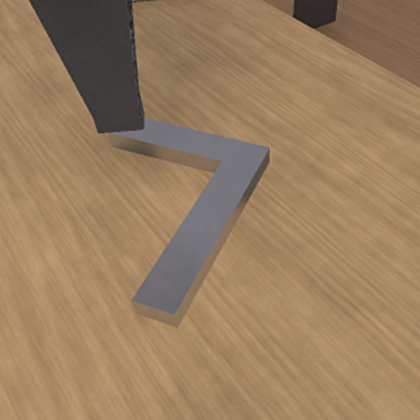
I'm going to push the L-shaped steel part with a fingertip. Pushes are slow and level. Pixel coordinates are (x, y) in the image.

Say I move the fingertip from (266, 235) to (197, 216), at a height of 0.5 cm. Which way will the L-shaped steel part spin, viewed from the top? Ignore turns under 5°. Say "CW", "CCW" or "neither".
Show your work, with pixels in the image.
In the image, it goes mostly left.
The center of mass is at (195, 187).
The push's line passes below the center of mass.
Pushing left, below the center of mass, turns it clockwise.
Answer: CW
